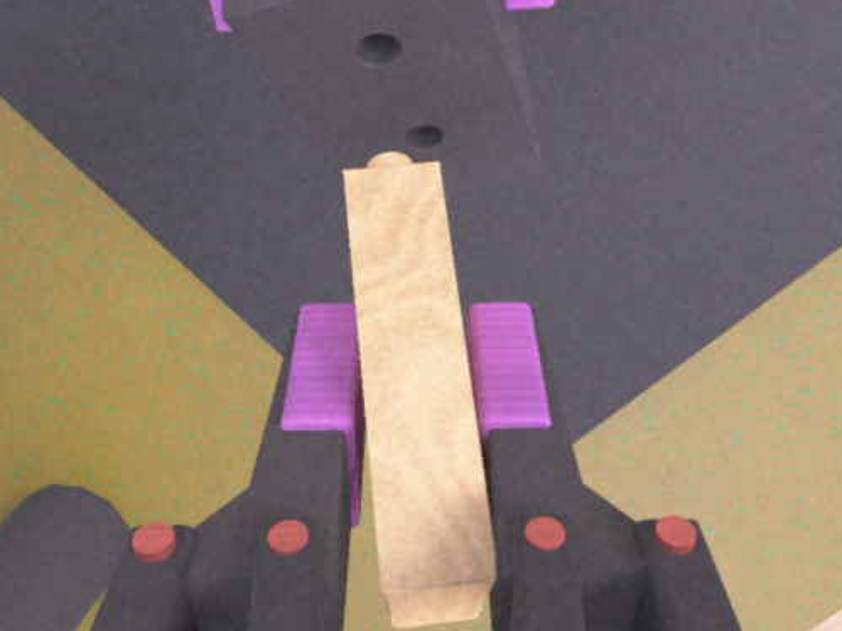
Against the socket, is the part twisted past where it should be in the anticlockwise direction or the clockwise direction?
clockwise

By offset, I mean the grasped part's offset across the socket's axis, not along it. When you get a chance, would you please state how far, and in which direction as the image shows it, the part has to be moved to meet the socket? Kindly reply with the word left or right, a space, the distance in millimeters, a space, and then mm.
right 4.0 mm

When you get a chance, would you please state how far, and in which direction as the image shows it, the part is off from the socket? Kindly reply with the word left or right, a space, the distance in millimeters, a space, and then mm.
left 4.0 mm

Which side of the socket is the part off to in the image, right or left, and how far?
Left, 4.0 mm

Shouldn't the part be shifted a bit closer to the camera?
Yes

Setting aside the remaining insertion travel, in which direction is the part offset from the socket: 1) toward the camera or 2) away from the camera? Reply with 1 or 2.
2

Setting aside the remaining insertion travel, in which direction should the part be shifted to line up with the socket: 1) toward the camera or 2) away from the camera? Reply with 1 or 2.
1
